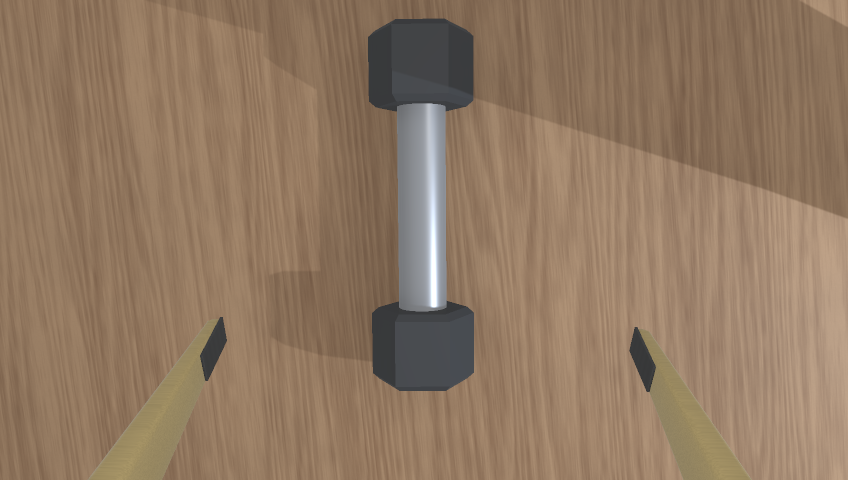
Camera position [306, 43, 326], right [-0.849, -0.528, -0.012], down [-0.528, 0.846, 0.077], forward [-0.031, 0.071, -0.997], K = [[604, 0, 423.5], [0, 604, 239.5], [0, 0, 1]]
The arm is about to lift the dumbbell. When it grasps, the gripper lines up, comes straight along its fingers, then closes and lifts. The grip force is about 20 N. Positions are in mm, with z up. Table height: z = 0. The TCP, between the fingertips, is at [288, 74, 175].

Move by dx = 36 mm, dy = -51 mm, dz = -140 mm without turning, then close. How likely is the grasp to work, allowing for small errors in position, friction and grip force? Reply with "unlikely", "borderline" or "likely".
unlikely
